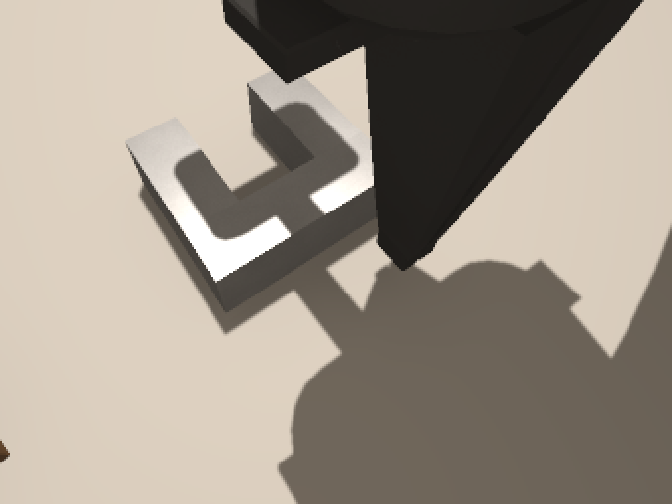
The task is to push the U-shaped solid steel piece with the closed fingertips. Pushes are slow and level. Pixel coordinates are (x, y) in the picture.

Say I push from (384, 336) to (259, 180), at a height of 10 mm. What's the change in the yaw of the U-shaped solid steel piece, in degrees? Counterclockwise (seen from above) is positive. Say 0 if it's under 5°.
0
